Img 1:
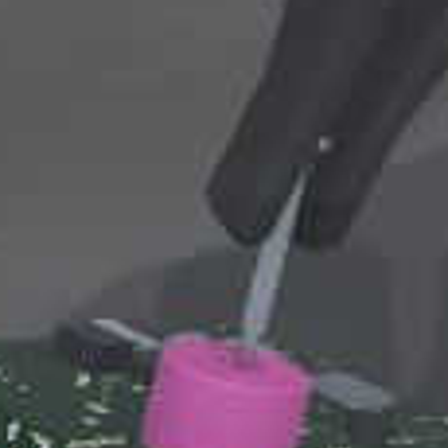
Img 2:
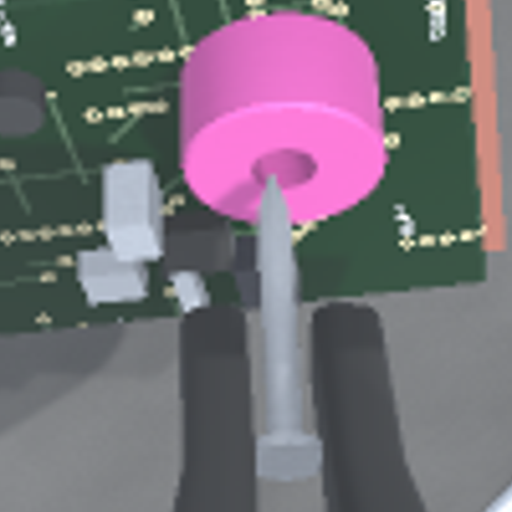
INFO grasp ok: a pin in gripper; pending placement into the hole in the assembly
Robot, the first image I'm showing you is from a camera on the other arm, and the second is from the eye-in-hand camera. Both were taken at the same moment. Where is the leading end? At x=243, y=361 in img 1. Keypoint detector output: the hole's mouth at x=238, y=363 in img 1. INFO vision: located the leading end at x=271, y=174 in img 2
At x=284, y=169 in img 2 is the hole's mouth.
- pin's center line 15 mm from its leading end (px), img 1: x=276, y=237
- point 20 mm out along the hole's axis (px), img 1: x=283, y=197
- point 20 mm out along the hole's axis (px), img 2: x=296, y=370
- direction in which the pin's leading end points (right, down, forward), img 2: [0.00, -0.79, 0.61]
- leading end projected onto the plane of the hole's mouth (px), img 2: x=271, y=173
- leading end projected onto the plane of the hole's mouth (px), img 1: x=243, y=362

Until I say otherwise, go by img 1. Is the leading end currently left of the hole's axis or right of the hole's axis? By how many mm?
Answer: 0 mm

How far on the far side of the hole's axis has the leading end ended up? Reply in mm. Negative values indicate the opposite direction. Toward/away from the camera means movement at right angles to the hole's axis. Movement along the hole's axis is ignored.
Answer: 1

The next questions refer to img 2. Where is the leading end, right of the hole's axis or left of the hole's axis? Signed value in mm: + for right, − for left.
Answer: -1

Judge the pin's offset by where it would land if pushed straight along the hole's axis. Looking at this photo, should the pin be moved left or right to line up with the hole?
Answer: It should be moved right.
